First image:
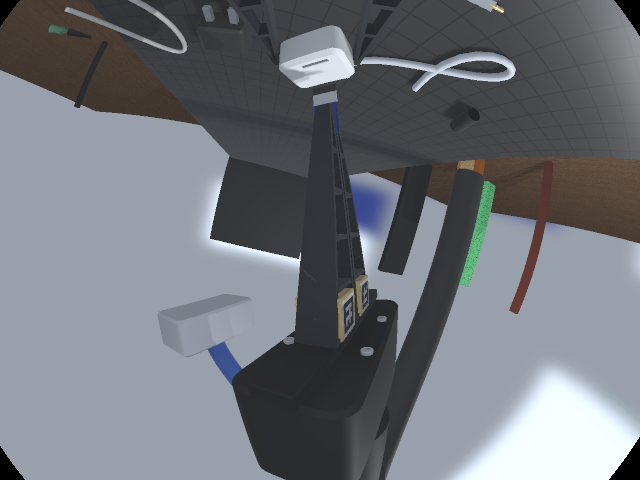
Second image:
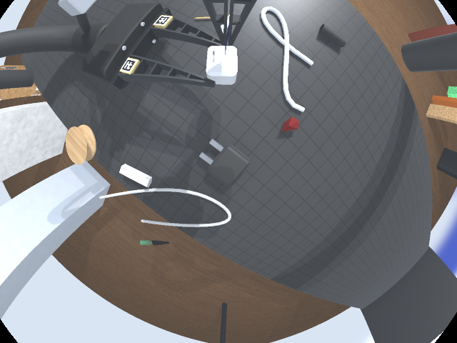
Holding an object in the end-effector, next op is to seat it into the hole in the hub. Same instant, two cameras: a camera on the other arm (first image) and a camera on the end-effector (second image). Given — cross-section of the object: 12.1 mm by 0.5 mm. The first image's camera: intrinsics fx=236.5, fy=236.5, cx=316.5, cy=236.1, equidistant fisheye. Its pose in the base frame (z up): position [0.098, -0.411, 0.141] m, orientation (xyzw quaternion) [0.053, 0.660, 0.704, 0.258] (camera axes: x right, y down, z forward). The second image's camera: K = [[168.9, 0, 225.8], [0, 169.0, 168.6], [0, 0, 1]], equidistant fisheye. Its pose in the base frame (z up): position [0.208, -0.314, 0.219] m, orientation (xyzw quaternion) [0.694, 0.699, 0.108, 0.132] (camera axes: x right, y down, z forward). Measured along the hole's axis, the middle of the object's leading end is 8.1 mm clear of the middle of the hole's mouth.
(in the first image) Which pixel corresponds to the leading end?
[324, 86]
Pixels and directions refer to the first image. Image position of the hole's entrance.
[314, 63]
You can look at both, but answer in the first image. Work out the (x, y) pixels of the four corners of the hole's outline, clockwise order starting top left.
[301, 66], [327, 59], [328, 61], [302, 68]
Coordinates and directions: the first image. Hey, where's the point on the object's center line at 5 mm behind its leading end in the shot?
[324, 95]
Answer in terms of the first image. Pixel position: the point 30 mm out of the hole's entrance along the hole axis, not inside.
[316, 117]
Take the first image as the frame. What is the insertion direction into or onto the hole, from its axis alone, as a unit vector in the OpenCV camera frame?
[-0.02, -1.00, -0.05]
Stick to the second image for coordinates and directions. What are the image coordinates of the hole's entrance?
[213, 56]
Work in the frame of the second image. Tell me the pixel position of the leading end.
[225, 51]
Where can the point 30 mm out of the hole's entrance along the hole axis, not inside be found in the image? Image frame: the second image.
[211, 33]
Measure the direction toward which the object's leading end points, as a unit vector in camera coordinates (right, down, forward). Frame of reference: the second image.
[-0.09, -0.04, 0.99]
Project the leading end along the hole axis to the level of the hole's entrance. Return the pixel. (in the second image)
[224, 56]
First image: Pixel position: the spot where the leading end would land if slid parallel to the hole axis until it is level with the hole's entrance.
[323, 74]
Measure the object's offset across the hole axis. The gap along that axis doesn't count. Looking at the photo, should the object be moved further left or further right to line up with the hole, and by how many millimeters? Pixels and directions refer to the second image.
Further left, 9.7 mm
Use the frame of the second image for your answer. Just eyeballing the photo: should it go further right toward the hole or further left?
It should go further left.
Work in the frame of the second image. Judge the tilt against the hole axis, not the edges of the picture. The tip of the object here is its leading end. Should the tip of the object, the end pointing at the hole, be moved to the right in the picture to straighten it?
Yes
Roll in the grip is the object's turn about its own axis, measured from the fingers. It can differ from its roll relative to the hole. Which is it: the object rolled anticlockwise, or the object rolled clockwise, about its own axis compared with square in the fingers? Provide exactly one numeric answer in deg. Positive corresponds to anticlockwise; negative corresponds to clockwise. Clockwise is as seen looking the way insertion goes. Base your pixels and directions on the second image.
0
